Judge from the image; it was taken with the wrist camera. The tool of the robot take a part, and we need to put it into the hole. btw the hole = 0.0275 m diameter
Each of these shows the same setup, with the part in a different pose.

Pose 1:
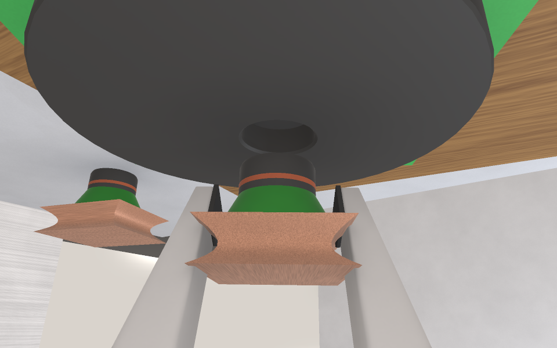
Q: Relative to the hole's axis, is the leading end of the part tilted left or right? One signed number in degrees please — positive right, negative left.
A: 0

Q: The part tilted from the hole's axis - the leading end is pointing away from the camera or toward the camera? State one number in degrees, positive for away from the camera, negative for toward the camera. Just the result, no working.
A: 0

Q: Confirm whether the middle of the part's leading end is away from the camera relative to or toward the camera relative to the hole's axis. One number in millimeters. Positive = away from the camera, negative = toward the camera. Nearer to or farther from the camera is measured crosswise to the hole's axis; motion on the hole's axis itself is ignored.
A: -0.1

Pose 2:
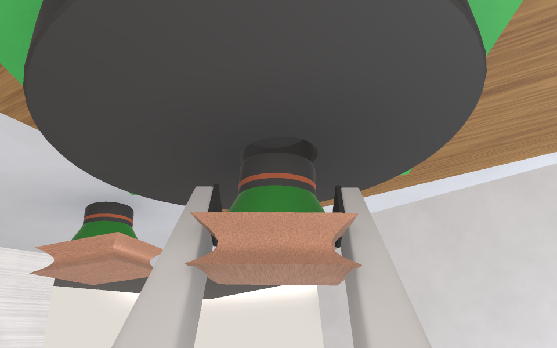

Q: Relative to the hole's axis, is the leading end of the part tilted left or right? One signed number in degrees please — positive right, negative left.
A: 5

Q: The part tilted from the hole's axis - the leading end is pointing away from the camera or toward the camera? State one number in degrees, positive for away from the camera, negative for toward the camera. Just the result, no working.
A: -3

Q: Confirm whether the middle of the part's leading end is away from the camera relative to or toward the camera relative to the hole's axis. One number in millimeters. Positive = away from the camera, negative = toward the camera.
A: -2.6

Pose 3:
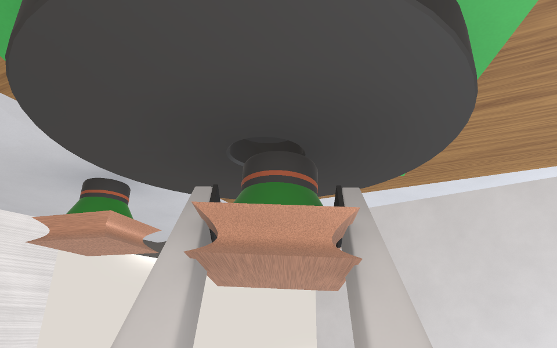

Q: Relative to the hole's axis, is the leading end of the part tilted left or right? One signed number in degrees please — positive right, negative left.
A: 2

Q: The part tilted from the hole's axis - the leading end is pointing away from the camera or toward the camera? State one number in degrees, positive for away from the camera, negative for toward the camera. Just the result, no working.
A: 4

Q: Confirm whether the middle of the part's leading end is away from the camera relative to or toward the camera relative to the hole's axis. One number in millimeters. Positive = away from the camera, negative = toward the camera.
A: -1.3

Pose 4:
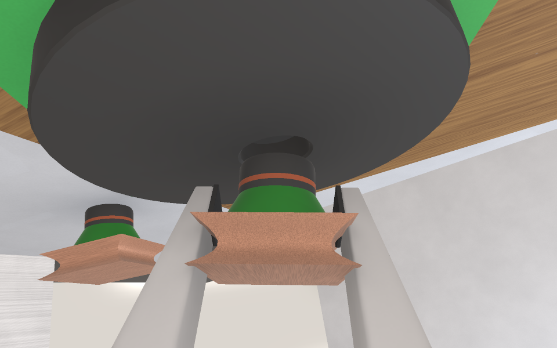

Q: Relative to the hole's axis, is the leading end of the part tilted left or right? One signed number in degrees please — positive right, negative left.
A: 9

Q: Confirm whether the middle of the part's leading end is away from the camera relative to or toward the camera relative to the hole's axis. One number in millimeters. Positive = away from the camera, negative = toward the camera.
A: -7.2
